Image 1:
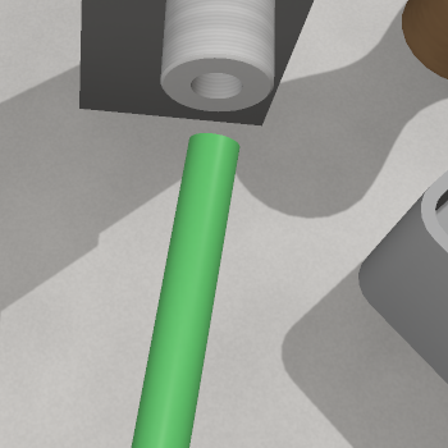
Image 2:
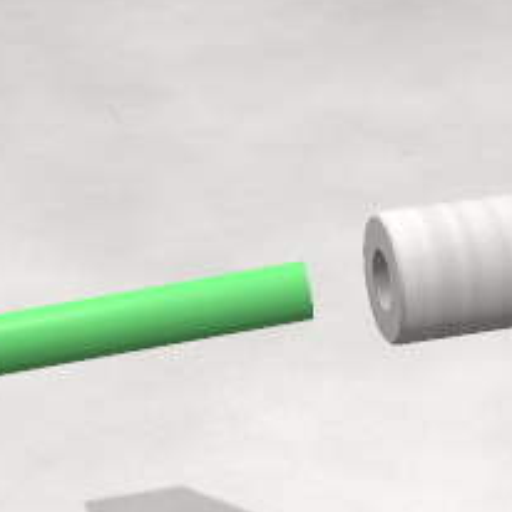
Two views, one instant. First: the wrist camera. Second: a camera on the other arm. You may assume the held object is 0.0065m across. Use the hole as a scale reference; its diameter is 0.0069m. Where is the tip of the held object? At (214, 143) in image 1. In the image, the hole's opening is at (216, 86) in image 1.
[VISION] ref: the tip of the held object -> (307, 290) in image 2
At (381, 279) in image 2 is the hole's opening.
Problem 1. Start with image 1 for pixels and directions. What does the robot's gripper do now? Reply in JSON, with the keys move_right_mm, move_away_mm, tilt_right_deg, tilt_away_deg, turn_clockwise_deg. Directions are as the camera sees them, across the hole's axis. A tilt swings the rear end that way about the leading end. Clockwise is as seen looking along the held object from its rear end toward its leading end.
{"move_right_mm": 0.0, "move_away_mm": 0.0, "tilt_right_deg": 7, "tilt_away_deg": -5, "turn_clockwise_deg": 0}
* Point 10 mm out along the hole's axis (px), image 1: (213, 153)
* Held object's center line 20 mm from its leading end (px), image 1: (187, 294)
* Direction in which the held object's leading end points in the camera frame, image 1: [0.21, -0.92, 0.34]
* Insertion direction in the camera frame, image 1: [0.09, -0.90, 0.44]
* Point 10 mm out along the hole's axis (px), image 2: (294, 291)
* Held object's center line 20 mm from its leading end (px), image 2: (125, 322)
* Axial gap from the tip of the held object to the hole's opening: 8.5 mm
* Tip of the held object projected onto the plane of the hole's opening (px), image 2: (381, 279)
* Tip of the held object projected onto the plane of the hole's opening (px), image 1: (216, 86)
